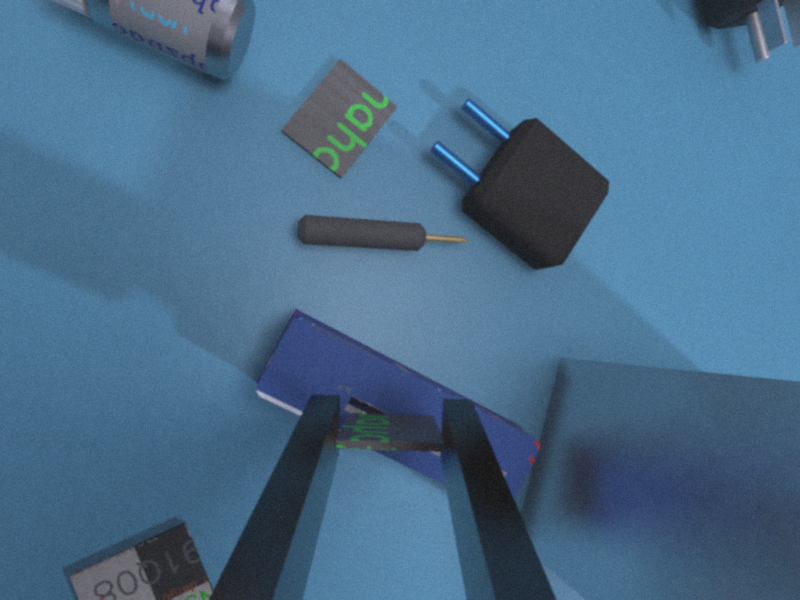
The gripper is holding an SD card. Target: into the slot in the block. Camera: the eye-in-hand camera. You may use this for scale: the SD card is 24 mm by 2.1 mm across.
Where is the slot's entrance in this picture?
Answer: [386, 418]
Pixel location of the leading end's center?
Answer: [390, 417]
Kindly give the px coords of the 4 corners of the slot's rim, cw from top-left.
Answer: [351, 395], [424, 432], [420, 439], [347, 403]
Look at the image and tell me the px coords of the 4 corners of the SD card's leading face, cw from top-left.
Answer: [348, 412], [433, 415], [433, 422], [348, 420]
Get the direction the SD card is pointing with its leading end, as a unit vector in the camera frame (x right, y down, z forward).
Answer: [0.00, 0.03, 1.00]
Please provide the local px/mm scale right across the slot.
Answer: 3.4
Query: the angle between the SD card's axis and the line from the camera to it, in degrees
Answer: 10.8°
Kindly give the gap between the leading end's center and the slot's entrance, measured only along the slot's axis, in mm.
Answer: 3.8 mm
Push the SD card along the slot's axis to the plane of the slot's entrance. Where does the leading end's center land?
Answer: [388, 414]
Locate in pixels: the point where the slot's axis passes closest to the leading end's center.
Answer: [388, 421]
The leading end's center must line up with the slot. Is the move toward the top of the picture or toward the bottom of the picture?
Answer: Down
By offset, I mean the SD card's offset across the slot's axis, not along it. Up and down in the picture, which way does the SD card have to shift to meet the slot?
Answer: Down
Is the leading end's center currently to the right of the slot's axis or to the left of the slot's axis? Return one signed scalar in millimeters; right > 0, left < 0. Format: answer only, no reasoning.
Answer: 0.6
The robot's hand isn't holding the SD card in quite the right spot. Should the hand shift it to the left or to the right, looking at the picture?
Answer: It should shift it to the left.
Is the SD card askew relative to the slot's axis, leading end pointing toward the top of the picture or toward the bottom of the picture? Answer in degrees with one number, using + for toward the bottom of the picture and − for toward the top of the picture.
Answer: 4.6
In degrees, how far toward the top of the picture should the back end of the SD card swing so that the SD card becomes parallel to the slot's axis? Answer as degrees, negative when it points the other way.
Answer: -4.6
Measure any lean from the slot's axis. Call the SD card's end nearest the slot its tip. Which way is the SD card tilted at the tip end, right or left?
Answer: Right
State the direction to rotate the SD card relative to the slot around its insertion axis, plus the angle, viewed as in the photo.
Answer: clockwise, 26.4°
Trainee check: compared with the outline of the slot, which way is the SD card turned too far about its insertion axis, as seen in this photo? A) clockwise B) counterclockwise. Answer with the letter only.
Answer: B
